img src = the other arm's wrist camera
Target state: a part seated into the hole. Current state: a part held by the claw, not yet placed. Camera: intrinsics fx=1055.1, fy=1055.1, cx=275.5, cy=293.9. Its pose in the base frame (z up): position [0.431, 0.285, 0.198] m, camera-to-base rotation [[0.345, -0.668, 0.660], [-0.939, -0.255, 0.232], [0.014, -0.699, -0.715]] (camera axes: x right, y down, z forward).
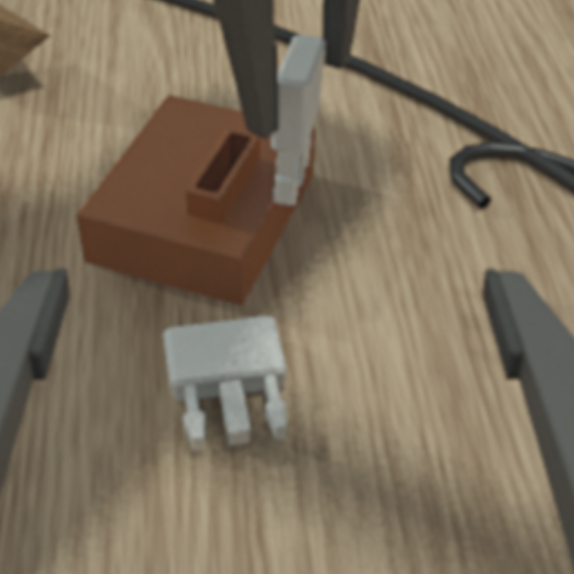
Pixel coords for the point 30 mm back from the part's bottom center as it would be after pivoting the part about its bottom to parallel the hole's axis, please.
(294, 87)
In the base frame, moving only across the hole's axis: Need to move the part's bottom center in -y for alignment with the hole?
No
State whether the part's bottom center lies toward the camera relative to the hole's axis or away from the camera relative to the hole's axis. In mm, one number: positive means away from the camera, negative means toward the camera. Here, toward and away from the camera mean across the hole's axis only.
-12.2
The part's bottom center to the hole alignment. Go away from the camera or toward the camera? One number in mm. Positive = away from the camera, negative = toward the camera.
12.2
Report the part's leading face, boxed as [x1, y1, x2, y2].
[274, 160, 308, 205]
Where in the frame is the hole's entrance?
(224, 161)
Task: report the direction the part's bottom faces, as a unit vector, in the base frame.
[-0.16, -0.01, -0.99]
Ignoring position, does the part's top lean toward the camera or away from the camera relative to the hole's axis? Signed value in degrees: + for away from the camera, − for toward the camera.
9
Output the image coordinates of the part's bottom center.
(291, 182)
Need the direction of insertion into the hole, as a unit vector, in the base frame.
[0.00, 0.00, -1.00]
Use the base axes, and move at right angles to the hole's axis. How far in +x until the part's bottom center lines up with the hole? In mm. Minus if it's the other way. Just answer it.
4.9
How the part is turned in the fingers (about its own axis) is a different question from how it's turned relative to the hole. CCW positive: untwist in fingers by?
-22°
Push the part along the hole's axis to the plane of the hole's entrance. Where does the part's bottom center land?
(291, 190)
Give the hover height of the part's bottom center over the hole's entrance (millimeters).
2.9 mm
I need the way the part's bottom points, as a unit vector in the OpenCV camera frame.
[-0.06, 0.80, 0.59]
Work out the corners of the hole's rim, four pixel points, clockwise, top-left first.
(230, 131), (253, 136), (217, 193), (193, 187)
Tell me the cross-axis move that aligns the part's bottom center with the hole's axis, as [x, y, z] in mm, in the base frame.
[4.9, 21.5, 0.0]
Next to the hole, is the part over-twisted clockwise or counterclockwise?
counterclockwise
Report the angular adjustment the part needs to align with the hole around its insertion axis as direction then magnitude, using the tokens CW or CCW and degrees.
CW 9
